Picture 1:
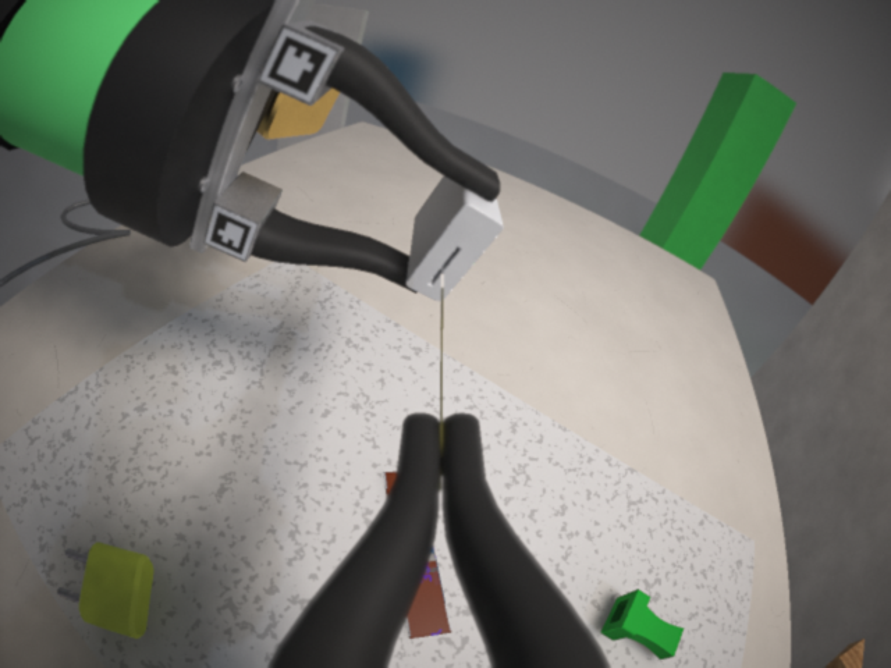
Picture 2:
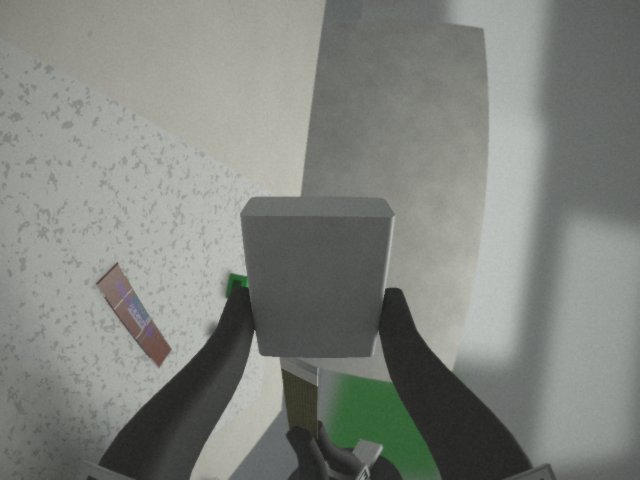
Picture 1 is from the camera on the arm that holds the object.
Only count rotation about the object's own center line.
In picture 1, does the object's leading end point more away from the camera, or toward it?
away

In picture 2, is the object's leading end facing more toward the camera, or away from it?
toward

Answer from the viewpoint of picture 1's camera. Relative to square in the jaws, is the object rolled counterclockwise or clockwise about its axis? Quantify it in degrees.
clockwise, 1 degree
